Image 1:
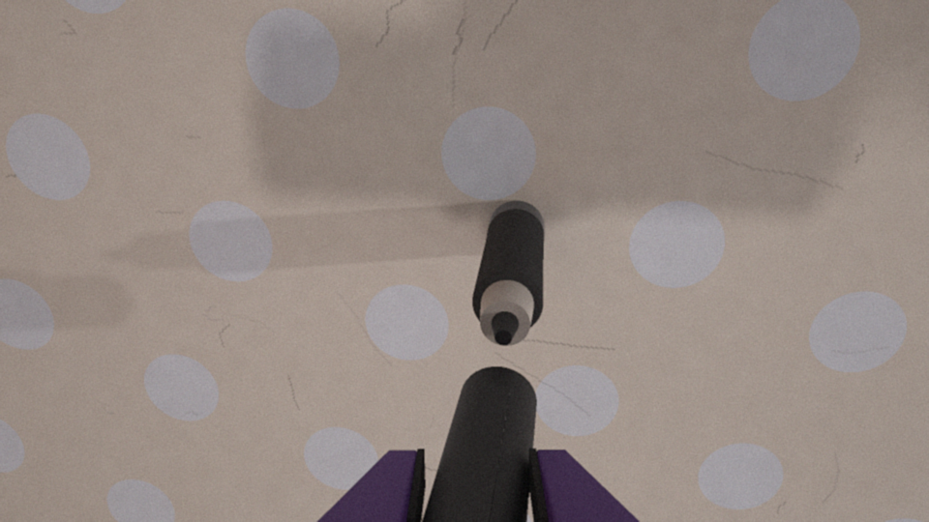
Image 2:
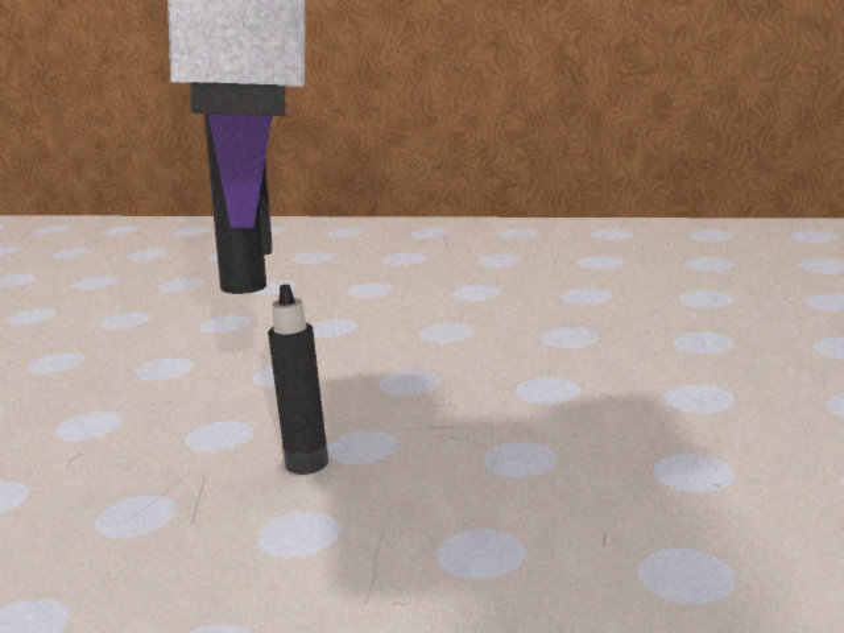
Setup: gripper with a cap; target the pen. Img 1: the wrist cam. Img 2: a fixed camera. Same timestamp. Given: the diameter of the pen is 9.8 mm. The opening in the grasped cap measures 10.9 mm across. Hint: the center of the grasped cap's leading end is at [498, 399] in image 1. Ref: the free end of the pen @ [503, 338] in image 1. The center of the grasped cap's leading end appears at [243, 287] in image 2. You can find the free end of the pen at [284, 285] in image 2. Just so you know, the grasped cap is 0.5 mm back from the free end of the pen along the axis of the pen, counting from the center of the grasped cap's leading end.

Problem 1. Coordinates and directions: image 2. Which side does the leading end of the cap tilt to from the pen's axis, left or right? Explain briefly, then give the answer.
Leading end at [243, 287]
10 mm back along its center line: [240, 254]
If it were straight, that would be at [239, 254]
The difference has a component of 1.8 px right
At about 3.55 px/mm, that's 1.8 / 3.55 = 0.5 mm
Its rear end leans asin(0.5 / 10) = 3° that way, so its leading end points left
So: Left
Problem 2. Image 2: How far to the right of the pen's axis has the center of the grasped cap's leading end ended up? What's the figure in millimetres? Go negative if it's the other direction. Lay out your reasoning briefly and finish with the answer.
Leading end at [243, 287], pen at [284, 285]
Gap along the axis ≈ 0.5 mm
Pushed straight on, it lands at [243, 289]
Its miss has a component of 41.2 px left
Scale that way ≈ 3.49 px/mm
Offset = 41.2 / 3.49 = 11.8 mm
So: -11.8
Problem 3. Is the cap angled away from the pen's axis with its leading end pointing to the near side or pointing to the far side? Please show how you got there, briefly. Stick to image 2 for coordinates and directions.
Leading end at [243, 287]
10 mm back along its center line: [240, 254]
If it were straight, that would be at [239, 254]
The difference has a component of 0.3 px to the far side
At about 0.91 px/mm, that's 0.3 / 0.91 = 0.3 mm
Its rear end leans asin(0.3 / 10) = 2° that way, so its leading end points to the near side
So: Near side
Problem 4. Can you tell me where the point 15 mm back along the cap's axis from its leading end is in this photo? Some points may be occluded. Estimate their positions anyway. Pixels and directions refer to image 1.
[488, 450]
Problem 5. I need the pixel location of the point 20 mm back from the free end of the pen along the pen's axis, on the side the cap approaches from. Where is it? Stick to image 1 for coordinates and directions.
[495, 405]
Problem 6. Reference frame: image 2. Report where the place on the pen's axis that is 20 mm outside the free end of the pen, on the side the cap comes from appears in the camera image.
[276, 218]
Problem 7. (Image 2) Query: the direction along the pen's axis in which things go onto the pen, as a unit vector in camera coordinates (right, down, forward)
[0.07, 0.94, 0.34]
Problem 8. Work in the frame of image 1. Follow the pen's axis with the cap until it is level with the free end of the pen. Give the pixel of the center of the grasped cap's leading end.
[498, 398]
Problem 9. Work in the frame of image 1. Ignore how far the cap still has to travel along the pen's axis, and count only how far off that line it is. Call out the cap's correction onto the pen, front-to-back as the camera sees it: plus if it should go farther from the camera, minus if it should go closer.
-11.8 mm
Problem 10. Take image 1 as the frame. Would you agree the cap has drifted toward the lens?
No
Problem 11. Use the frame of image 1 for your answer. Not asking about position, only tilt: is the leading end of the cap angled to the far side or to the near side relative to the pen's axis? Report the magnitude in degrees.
3 degrees to the far side
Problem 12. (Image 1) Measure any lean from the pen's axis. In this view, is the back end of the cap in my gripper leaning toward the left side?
Yes
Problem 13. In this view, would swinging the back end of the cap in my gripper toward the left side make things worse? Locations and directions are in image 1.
Yes
